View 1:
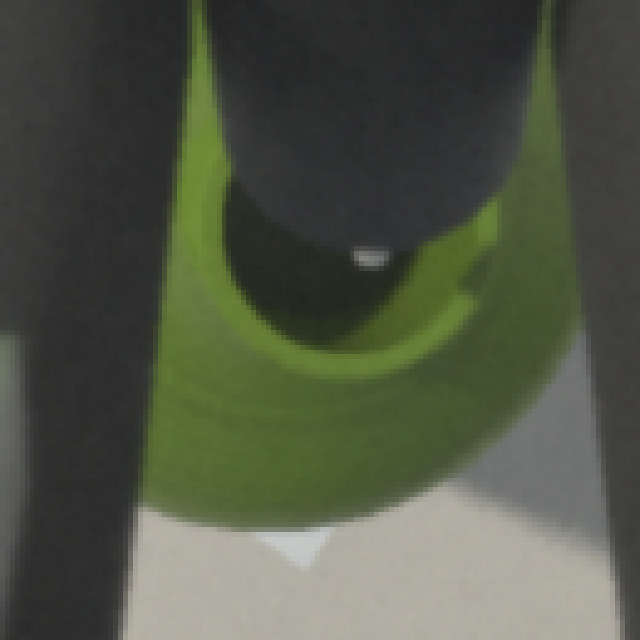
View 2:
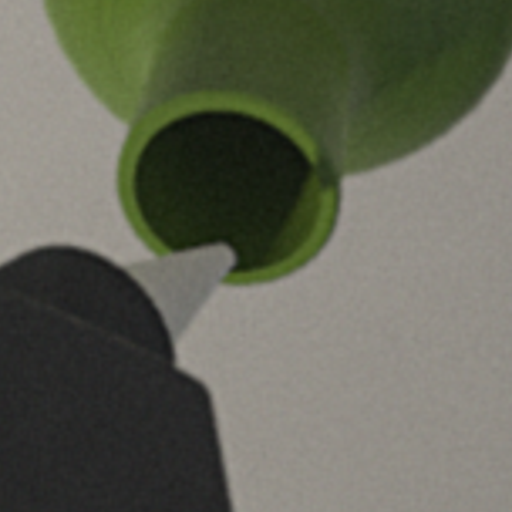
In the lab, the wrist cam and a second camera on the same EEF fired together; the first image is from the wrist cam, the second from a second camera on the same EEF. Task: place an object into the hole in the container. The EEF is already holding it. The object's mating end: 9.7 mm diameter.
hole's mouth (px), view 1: [350, 222]
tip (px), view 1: [372, 248]
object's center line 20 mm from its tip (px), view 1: [372, 129]
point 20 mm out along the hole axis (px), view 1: [391, 246]
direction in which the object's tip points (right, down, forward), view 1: [0.00, 0.48, 0.88]
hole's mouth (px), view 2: [225, 192]
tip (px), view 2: [222, 256]
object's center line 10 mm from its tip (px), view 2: [167, 292]
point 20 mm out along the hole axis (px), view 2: [197, 322]
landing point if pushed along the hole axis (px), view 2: [234, 198]
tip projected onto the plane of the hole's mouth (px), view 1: [353, 237]
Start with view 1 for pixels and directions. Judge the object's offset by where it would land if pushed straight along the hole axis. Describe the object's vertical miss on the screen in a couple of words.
Too far down
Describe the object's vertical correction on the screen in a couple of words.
Move it up
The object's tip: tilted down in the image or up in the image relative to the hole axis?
down
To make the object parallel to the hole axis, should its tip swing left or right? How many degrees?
6 degrees left
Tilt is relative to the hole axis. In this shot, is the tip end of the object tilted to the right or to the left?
It's tilted to the right.
